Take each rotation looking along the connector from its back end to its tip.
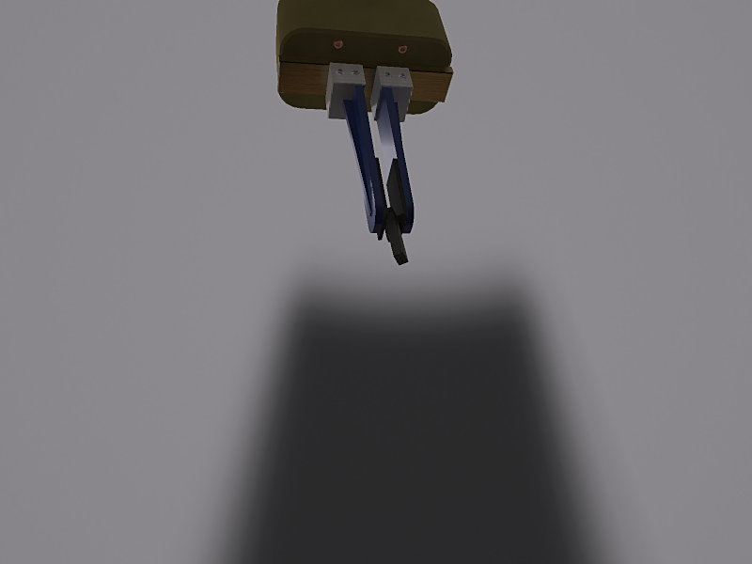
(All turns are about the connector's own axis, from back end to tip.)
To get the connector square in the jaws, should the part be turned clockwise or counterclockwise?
Counterclockwise

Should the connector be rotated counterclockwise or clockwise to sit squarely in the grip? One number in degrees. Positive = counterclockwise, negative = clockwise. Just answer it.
31
